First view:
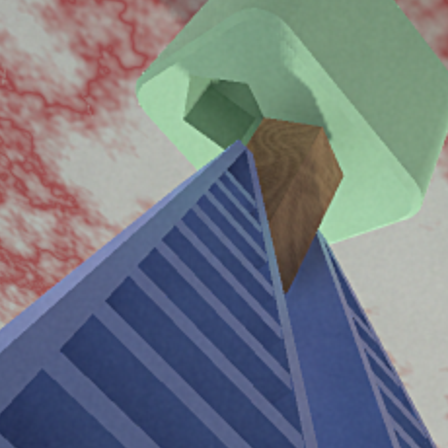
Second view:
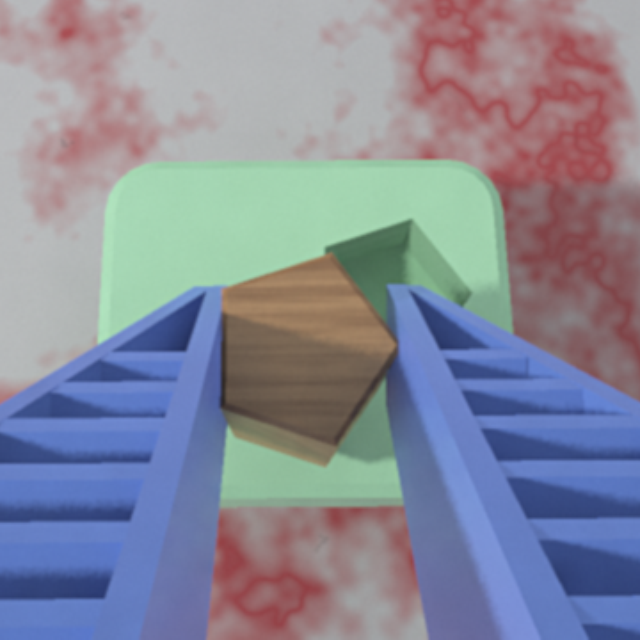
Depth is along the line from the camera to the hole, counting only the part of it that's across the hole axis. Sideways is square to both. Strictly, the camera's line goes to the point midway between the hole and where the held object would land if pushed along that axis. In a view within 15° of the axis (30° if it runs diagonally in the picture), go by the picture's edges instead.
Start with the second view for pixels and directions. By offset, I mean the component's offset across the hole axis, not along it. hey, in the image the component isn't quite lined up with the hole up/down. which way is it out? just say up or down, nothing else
down
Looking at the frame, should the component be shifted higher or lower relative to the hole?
Higher
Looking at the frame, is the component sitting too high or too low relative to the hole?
Too low
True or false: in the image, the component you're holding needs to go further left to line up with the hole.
False
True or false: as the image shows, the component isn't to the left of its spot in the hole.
False
